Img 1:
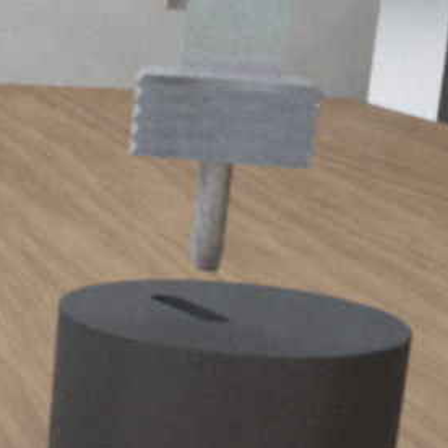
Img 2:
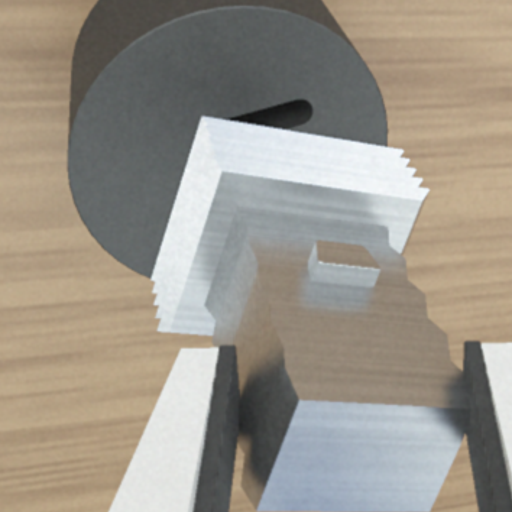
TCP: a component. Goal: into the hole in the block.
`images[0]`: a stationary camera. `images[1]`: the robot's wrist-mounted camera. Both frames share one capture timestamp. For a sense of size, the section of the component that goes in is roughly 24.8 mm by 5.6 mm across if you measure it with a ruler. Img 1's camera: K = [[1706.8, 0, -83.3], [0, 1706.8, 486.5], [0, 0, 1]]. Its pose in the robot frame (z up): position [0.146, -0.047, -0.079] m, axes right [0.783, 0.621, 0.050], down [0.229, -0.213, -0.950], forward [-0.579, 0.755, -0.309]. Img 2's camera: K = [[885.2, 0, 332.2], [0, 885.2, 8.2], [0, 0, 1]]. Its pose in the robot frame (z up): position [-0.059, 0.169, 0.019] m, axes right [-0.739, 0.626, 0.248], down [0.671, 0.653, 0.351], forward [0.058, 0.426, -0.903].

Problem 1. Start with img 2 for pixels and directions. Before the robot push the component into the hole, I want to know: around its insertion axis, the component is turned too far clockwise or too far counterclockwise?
Too far clockwise

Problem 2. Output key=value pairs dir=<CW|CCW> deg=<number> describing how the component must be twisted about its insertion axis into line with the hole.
dir=CCW deg=28.8

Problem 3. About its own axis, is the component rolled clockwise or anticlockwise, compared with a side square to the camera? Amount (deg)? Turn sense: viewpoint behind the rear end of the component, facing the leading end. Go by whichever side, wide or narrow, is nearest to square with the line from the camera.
34.2 degrees clockwise

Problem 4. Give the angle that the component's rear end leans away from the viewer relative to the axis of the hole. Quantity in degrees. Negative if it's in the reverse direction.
1.3

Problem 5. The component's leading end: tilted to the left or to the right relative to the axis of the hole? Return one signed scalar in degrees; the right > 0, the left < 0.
-0.6

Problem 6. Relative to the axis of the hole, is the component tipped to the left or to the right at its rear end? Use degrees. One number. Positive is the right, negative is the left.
0.6

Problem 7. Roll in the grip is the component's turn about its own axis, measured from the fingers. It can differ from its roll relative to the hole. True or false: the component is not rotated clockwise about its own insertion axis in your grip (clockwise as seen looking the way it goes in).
False

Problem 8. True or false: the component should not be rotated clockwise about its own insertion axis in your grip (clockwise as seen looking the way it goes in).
True

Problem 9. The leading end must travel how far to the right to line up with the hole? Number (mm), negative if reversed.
1.9

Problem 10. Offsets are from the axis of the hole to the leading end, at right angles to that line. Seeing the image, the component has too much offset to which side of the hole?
The left
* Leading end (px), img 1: (204, 263)
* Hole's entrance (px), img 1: (189, 308)
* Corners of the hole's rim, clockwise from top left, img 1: (145, 295), (172, 294), (236, 321), (208, 322)
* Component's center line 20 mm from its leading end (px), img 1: (216, 162)
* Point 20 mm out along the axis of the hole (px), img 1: (199, 209)
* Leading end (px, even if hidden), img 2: (256, 153)
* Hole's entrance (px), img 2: (255, 124)
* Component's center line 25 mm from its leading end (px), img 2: (282, 224)
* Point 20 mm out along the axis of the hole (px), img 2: (273, 172)
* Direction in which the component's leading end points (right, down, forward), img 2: [-0.26, -0.37, 0.89]
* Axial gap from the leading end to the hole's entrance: 9.4 mm
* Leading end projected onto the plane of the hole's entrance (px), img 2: (249, 132)
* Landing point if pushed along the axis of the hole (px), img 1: (200, 309)
